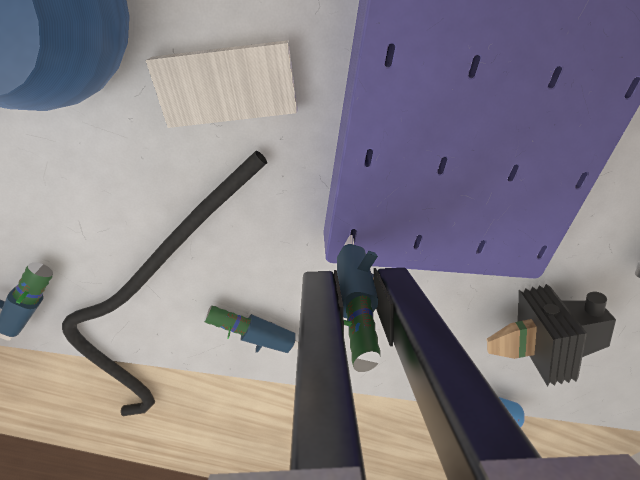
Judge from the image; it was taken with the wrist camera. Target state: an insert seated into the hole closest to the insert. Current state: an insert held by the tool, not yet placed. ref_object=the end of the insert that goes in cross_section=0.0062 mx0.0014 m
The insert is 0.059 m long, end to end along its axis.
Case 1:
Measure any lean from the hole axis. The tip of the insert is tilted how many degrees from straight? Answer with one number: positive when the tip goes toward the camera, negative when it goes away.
+3.5°

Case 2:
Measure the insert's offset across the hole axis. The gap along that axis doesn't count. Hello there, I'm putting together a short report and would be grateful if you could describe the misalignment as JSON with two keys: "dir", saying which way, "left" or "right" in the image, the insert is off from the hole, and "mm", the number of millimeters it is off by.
{"dir": "left", "mm": 2}

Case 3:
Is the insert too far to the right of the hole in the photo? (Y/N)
N

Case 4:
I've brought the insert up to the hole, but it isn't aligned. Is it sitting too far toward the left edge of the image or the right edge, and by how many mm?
The left edge, 2 mm

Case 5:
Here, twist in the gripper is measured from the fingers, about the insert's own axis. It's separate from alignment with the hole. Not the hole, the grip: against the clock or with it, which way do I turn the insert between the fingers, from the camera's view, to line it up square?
against

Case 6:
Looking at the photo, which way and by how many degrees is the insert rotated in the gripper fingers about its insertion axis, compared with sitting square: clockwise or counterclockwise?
clockwise, 24.1°

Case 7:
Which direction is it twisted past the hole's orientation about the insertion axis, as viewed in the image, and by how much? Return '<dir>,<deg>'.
clockwise,15.1

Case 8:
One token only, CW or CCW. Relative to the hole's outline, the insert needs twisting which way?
CCW

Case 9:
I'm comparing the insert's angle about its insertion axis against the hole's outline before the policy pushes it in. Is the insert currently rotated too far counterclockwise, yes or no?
No.
